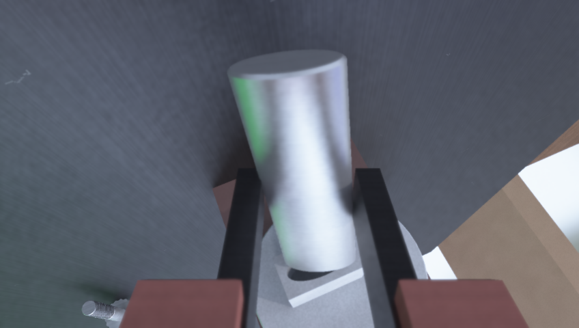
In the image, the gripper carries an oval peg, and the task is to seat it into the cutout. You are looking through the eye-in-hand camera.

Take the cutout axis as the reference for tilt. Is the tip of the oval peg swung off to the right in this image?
Yes.
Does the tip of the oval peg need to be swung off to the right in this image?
No.
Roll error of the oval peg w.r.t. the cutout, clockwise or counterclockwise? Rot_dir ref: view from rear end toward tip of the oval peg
Clockwise
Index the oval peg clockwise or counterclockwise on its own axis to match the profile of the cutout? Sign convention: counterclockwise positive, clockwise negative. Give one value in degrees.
23
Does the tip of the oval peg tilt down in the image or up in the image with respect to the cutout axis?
Down
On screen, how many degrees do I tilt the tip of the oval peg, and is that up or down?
18°, up
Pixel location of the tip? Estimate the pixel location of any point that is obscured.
[319, 259]
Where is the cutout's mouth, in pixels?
[320, 261]
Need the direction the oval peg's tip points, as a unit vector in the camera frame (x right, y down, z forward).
[0.15, 0.69, 0.71]
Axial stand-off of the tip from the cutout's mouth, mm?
Hard to tell from nearly end-on: about 0 to 7 mm. A side view would settle it.
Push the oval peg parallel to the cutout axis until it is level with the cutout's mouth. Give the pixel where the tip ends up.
[319, 261]
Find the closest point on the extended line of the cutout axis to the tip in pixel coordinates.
[320, 260]
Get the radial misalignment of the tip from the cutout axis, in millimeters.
0.1 mm
